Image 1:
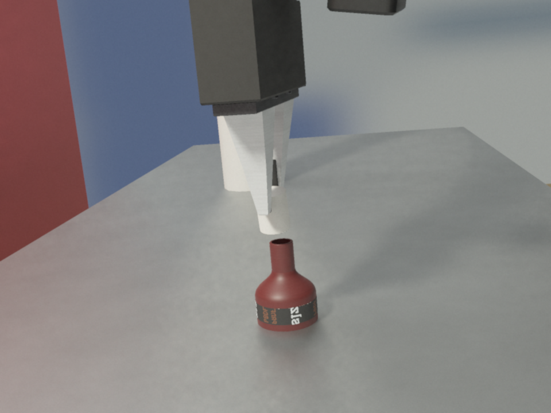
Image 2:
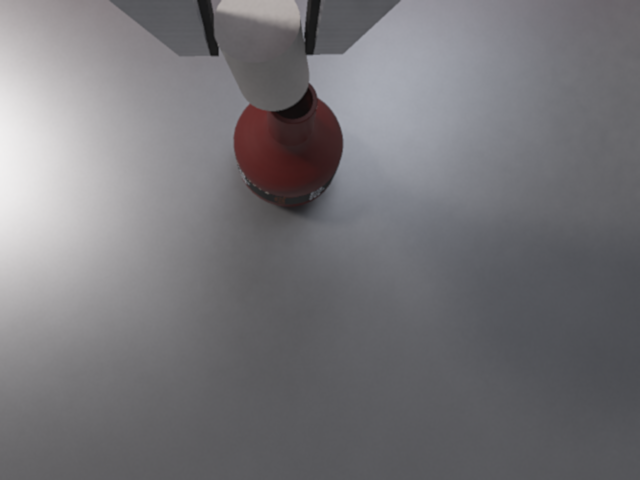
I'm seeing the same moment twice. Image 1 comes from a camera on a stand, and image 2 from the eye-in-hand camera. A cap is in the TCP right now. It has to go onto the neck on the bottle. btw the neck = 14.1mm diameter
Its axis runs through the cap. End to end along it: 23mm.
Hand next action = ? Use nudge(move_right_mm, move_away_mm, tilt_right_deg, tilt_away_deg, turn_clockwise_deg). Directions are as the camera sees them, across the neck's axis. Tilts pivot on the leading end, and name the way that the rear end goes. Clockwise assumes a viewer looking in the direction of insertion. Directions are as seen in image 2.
nudge(4.9, -1.0, 9, 0, 0)
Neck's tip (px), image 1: [281, 241]
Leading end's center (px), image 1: [275, 228]
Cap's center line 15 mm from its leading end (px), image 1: [272, 204]
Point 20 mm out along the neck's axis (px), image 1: [278, 208]
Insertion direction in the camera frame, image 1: [0.08, 0.97, 0.22]
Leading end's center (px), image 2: [274, 77]
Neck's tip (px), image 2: [292, 99]
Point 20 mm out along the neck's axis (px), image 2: [294, 60]
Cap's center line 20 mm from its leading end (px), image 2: [259, 30]
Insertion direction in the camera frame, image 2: [-0.10, 0.17, 0.98]
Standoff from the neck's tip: 9.4 mm
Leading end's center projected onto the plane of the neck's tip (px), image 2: [274, 94]
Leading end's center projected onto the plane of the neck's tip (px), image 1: [276, 243]
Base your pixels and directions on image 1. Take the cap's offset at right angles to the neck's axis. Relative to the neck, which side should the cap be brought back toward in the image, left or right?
Right
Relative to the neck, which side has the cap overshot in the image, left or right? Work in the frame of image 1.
Left
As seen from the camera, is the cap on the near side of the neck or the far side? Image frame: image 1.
near
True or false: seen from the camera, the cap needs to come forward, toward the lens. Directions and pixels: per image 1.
False
